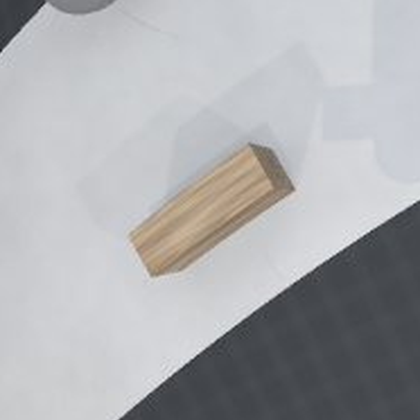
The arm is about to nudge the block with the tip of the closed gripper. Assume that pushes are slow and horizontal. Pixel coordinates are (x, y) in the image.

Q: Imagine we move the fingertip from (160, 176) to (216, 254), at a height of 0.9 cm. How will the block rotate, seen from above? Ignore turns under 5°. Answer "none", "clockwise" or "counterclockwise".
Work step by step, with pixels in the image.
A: In the image, it goes mostly down.
The center of mass is at (210, 210). Projected to the push's height, it's at (217, 210).
The push's line passes left of the center of mass.
Pushing down, left of the center of mass, turns it counterclockwise.
Answer: counterclockwise
